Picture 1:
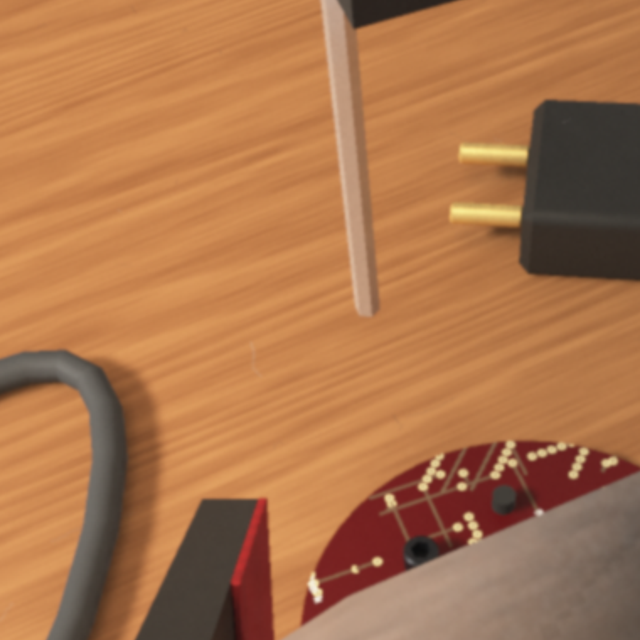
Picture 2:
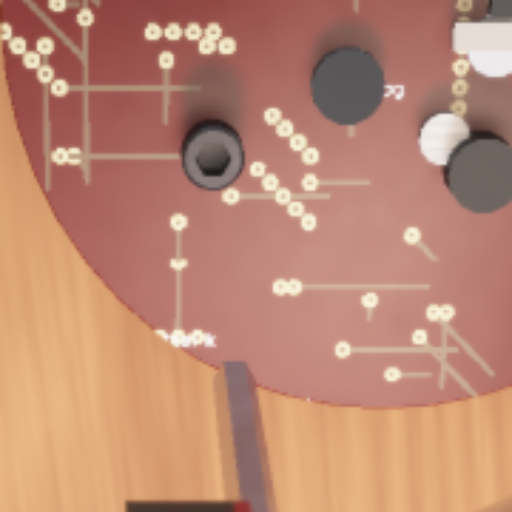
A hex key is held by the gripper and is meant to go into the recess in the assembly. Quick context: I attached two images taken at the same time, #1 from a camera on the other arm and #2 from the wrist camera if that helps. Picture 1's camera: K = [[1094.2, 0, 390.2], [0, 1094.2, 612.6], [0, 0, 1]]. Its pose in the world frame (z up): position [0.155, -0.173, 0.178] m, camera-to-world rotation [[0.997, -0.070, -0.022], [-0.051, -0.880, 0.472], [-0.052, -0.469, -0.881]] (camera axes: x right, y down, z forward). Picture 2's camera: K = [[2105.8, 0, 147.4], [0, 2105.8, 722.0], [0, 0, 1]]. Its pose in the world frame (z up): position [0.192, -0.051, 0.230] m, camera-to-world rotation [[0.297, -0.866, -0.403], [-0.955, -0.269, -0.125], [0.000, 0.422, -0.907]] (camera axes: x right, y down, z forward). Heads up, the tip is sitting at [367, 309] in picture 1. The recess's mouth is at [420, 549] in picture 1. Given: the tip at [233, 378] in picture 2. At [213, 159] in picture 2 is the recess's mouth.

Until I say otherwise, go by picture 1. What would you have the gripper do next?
Shift the hex key 5.3 mm right and 1.5 mm to the far side. Then guide it straight in.
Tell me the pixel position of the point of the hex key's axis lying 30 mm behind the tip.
[348, 107]
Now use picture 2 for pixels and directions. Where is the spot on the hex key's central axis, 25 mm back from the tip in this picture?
[247, 481]
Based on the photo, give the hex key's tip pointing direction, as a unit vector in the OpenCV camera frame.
[0.00, -0.42, 0.91]
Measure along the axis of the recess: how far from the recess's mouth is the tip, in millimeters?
63.5 mm
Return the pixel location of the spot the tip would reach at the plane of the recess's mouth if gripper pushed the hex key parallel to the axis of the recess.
[211, 212]
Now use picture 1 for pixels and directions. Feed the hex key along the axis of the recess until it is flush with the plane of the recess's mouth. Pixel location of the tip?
[392, 558]
